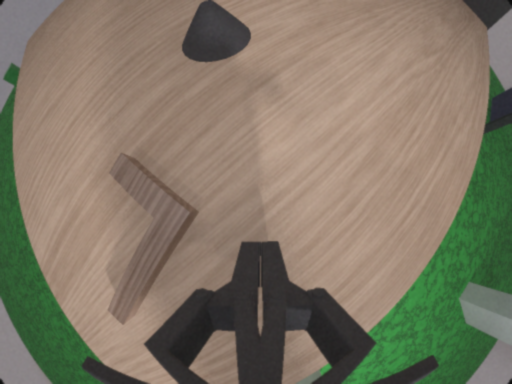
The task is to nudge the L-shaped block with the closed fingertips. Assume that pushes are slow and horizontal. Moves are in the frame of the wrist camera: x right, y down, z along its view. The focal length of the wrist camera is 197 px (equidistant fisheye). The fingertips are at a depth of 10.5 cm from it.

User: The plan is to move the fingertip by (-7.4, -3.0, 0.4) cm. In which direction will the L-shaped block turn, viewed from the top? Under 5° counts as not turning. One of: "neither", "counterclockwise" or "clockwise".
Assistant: counterclockwise

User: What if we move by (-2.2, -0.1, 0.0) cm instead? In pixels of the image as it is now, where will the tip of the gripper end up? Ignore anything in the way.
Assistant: (220, 252)
